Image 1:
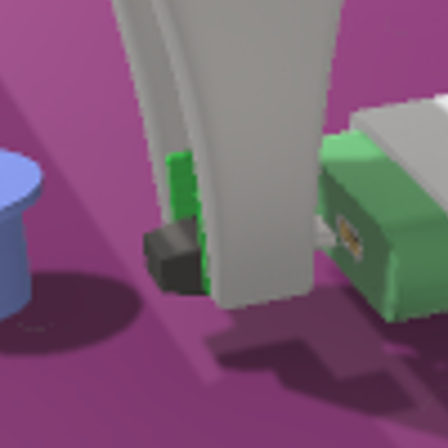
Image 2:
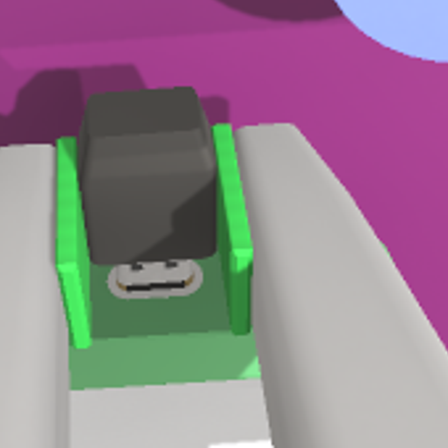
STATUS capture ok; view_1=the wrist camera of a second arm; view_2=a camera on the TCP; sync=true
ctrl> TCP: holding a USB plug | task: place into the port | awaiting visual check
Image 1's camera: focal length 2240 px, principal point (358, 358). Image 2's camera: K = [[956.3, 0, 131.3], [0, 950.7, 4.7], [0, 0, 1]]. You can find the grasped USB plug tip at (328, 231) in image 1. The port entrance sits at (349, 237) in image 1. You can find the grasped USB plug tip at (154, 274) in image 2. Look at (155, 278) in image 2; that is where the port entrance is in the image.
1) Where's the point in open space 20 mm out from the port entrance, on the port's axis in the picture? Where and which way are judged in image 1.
(215, 263)
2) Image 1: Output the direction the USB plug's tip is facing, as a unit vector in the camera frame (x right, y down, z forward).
[0.94, -0.19, 0.27]
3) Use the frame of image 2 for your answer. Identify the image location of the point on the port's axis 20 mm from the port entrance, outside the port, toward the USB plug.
(144, 160)
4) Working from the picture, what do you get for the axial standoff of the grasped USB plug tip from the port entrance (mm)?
3
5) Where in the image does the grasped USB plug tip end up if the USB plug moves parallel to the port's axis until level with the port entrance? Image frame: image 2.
(155, 290)
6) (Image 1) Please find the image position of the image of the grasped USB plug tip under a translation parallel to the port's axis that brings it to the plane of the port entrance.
(349, 227)
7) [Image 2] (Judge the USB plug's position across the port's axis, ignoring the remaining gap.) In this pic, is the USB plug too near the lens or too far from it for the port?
Too near
